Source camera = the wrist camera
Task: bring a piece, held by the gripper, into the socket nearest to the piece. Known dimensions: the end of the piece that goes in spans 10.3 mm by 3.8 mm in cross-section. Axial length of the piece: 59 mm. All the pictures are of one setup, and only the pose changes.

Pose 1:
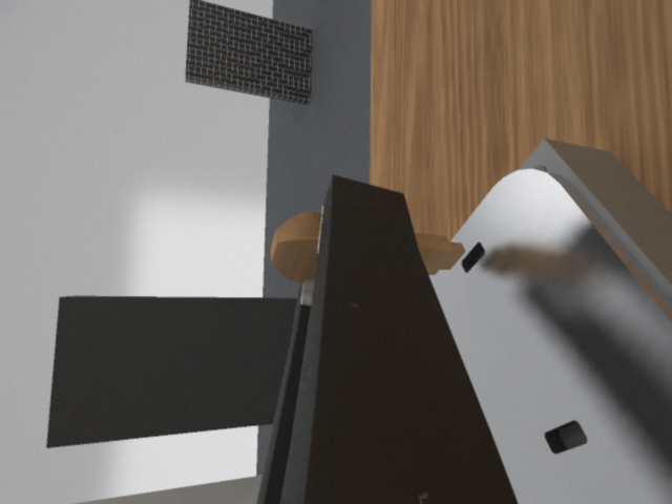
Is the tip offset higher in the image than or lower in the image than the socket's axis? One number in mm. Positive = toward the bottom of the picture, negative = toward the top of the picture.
0.0
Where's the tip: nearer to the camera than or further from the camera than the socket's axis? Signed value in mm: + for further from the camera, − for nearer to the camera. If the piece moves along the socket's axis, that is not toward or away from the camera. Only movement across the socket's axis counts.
0.0
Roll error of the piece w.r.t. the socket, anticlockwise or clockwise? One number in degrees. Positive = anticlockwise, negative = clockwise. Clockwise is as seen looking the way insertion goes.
0
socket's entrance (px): (472, 257)
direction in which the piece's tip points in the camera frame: [0.94, 0.05, 0.35]

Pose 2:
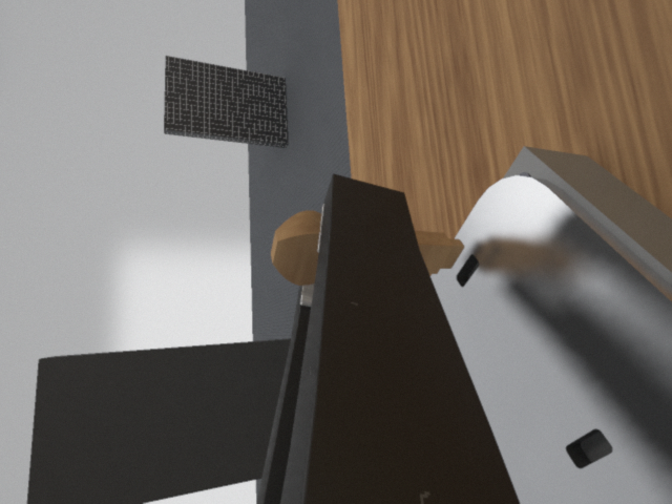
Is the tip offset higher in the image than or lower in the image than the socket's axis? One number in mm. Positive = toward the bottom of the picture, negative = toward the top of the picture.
-5.4
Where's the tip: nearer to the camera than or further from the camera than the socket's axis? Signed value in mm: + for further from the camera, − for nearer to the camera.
1.3
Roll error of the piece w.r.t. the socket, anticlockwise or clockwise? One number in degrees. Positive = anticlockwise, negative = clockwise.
2
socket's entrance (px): (467, 271)
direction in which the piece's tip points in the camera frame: [0.93, 0.03, 0.36]

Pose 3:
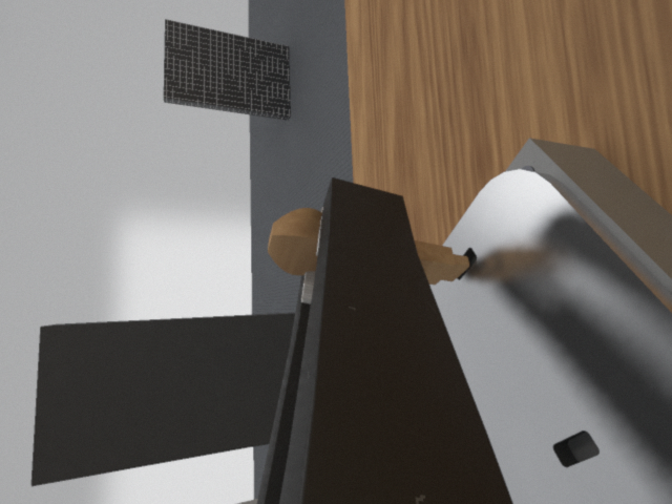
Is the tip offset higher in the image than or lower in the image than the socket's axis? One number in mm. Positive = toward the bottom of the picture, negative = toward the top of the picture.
1.7
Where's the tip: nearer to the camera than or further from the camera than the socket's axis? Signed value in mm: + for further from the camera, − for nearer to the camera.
-1.2
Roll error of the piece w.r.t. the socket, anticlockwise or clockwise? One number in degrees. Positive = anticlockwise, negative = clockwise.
-9
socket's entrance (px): (464, 264)
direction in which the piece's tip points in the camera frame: [0.96, 0.16, 0.24]

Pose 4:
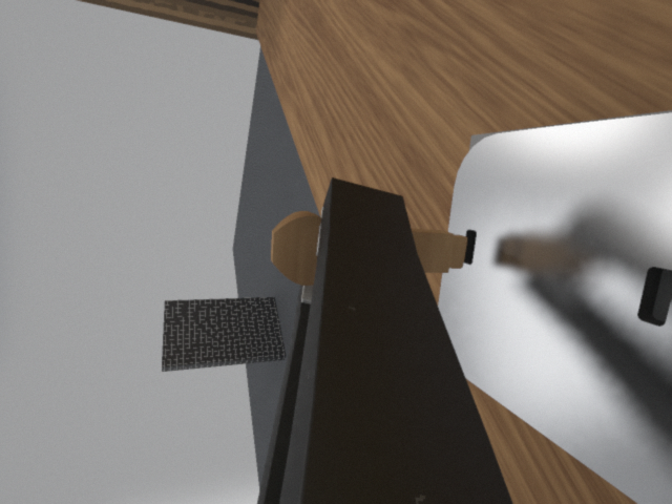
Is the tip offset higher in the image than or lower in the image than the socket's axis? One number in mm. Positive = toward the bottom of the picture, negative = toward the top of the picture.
1.6
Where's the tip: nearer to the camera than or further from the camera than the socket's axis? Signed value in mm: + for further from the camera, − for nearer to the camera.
-5.4
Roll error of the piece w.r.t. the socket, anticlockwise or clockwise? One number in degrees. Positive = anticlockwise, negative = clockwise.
-2
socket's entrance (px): (469, 247)
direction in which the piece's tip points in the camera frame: [0.96, 0.02, 0.28]

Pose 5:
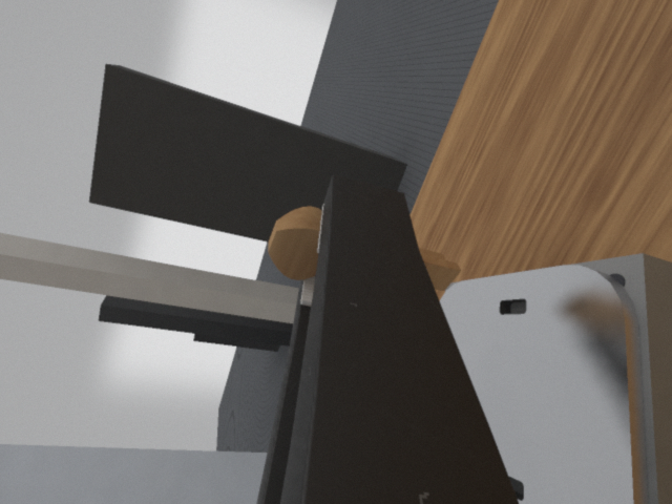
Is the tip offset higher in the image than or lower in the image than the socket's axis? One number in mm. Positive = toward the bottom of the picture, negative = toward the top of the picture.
-5.2
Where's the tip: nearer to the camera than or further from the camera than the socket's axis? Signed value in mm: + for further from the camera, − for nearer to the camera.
0.9
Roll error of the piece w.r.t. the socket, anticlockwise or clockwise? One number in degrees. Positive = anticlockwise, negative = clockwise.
36
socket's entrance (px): (512, 306)
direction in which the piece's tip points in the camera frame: [0.92, 0.21, 0.34]

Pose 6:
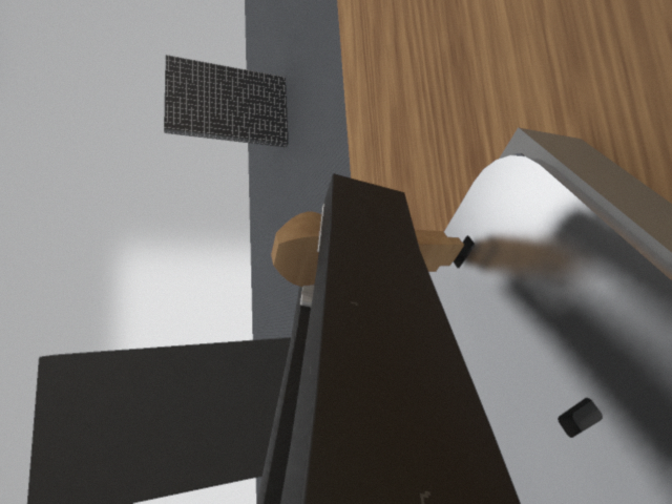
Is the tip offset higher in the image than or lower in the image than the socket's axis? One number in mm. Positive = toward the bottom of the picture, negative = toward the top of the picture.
0.0
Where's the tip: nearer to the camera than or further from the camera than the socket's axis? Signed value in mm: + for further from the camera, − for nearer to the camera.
0.0
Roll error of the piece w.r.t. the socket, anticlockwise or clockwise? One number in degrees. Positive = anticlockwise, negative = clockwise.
0
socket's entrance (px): (462, 252)
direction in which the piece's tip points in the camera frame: [0.93, 0.01, 0.38]

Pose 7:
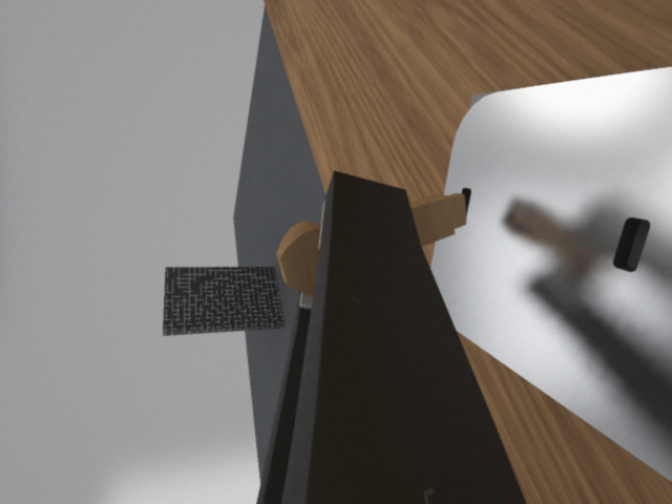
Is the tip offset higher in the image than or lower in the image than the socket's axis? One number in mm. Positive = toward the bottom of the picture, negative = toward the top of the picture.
1.3
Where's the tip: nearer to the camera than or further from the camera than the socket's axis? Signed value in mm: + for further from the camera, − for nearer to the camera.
-11.1
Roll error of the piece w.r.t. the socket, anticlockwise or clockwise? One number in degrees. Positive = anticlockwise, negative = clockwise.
0
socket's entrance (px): (463, 204)
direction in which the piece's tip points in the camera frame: [0.91, -0.31, 0.27]

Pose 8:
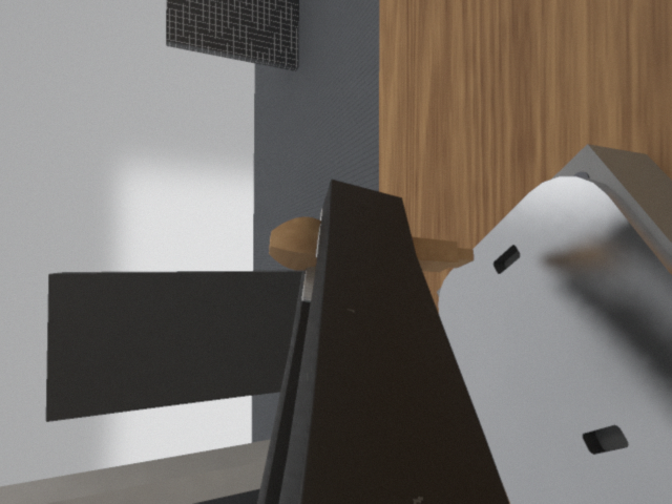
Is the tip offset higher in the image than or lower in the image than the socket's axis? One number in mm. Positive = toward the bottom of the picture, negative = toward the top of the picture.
-0.2
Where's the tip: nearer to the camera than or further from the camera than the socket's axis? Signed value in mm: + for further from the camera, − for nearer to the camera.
-2.5
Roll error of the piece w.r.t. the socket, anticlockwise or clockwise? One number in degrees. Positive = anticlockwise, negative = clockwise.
-20
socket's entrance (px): (506, 259)
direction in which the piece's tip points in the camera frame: [0.98, 0.08, 0.20]
